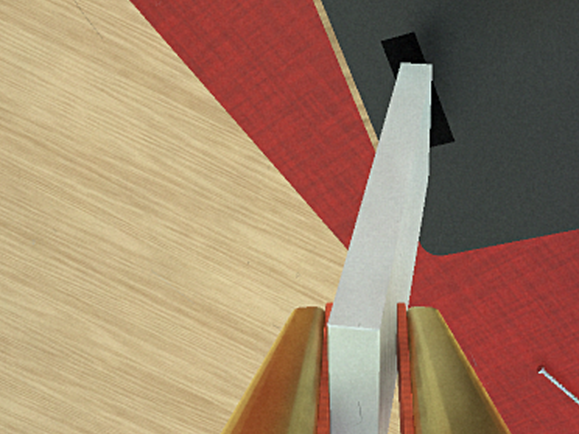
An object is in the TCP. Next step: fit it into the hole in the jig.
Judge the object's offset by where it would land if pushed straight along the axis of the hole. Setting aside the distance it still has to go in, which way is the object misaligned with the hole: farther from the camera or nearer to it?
Farther
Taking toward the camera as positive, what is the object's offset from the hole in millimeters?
-1.1 mm
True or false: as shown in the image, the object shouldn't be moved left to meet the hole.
False
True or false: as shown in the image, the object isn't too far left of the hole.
True
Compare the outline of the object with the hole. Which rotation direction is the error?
Clockwise
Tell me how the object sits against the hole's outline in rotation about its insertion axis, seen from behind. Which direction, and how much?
Clockwise, 20.3 degrees
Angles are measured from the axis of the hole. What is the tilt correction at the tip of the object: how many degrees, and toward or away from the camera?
3.5° toward the camera
